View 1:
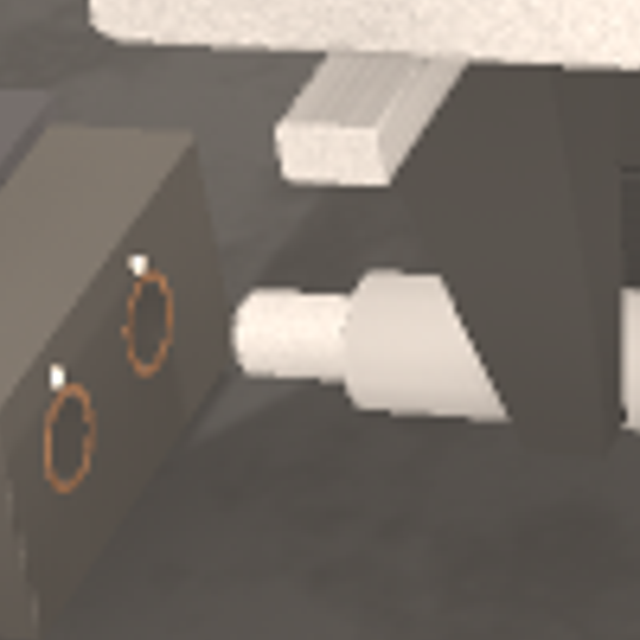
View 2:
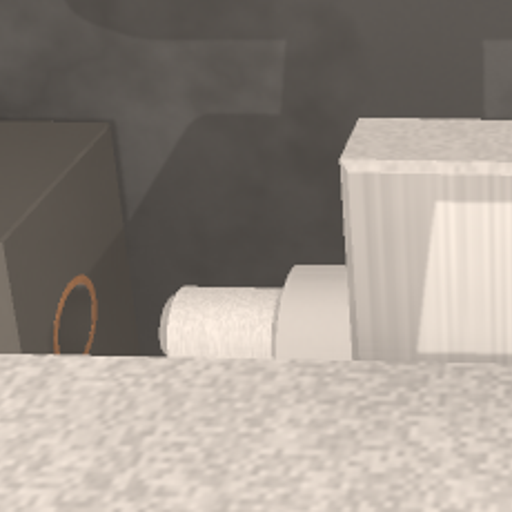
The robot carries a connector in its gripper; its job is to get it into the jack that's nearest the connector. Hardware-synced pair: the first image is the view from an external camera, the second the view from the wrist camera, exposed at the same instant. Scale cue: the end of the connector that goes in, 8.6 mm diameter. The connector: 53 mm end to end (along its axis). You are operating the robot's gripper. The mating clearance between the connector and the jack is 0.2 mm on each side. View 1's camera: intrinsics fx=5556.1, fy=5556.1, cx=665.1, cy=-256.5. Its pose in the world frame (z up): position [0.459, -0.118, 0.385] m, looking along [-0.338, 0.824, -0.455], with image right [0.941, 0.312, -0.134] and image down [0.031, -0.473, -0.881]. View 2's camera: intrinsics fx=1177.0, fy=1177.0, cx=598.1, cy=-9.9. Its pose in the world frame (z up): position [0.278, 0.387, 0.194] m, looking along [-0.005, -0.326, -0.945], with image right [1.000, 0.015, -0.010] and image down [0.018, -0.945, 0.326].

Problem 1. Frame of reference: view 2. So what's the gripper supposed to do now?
It's lined up and straight, so push it straight in.
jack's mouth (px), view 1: (148, 323)
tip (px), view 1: (243, 331)
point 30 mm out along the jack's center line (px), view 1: (419, 343)
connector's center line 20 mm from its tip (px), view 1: (425, 344)
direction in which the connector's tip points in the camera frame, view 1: [-0.94, -0.03, 0.34]
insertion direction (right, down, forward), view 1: [-0.94, -0.03, 0.34]
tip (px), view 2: (169, 325)
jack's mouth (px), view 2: (75, 323)
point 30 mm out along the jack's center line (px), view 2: (340, 329)
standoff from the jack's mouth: 10.6 mm
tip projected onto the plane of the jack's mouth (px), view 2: (76, 323)
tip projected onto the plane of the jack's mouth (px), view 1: (149, 324)
